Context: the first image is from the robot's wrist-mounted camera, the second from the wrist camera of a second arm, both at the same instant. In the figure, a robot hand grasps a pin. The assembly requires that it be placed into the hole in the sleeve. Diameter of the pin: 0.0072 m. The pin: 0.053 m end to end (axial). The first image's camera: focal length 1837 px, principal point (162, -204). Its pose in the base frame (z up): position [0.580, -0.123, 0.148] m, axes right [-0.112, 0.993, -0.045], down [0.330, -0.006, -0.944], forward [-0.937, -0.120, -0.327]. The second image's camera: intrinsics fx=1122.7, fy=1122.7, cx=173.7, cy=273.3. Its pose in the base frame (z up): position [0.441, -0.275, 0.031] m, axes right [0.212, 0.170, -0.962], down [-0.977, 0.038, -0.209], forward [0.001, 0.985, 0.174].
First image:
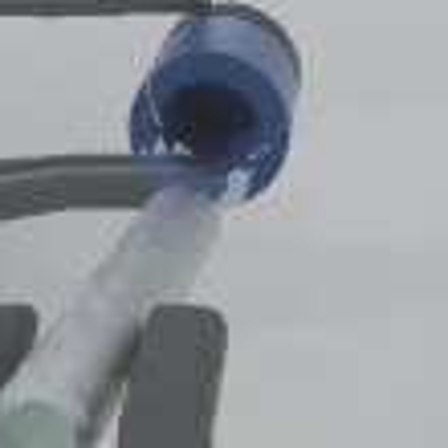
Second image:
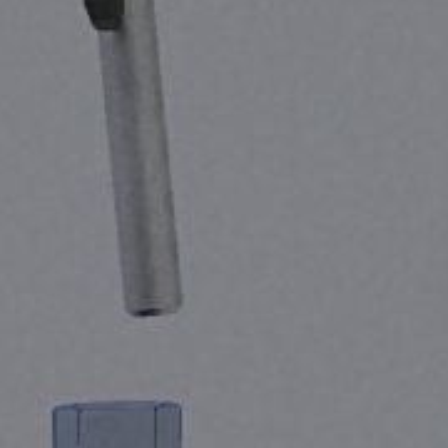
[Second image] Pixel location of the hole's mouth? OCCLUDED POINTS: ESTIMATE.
(116, 405)
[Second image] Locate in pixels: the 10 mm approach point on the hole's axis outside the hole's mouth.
(115, 323)
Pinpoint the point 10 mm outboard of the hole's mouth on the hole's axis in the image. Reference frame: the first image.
(197, 162)
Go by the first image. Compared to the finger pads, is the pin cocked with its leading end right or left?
right
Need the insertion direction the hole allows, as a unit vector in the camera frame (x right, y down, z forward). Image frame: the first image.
[0.12, -0.10, 0.99]
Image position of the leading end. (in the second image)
(154, 314)
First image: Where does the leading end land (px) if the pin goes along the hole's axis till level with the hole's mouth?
(195, 184)
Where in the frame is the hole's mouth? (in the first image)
(208, 132)
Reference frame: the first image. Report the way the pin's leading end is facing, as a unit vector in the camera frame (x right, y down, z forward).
[0.19, -0.03, 0.98]
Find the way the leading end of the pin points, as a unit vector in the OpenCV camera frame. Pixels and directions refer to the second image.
[0.10, 1.00, 0.01]
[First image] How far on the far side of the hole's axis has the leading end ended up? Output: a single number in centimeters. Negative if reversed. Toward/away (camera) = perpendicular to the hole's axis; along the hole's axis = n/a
0.54
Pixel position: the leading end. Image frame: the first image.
(182, 221)
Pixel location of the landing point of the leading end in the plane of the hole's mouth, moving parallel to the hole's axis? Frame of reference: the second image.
(156, 406)
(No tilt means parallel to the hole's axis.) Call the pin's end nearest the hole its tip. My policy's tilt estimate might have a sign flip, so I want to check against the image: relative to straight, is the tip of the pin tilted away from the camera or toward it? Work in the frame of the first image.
The tip is tilted away from the camera.
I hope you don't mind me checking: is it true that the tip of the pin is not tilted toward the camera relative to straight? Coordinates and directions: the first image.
Yes
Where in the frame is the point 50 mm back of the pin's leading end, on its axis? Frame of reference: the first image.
(47, 422)
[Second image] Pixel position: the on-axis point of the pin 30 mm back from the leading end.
(130, 67)
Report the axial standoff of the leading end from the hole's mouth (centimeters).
1.10 cm
